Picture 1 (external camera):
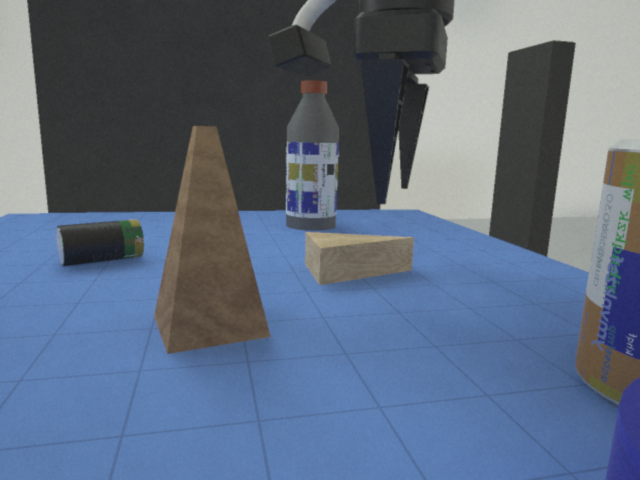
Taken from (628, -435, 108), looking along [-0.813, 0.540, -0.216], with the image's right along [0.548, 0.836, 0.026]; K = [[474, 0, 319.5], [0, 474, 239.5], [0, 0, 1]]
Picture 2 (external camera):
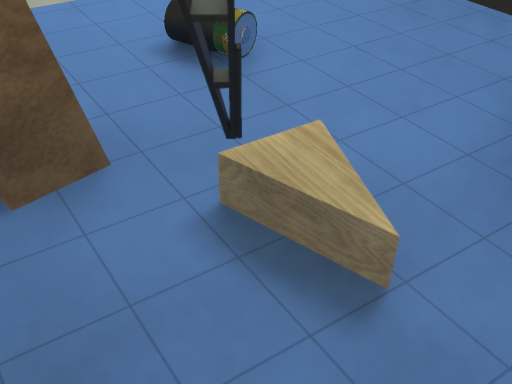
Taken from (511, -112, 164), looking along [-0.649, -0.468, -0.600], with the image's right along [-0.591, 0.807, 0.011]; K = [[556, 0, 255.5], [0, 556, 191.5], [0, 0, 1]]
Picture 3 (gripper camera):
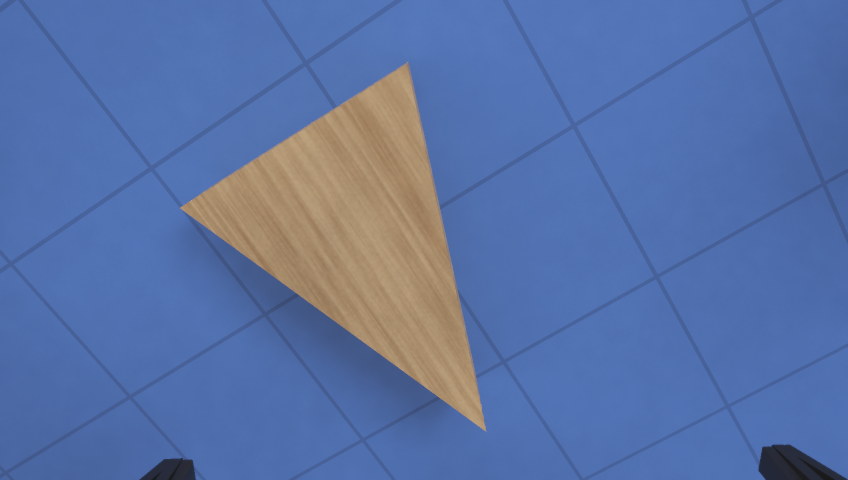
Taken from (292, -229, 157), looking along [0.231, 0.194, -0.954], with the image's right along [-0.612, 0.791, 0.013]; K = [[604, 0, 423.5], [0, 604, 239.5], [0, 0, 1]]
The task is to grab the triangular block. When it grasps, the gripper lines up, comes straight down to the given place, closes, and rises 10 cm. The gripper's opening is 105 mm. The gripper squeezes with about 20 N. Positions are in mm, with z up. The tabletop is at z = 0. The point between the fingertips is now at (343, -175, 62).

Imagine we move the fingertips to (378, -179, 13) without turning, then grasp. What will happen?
The fingers miss it, and close on air.
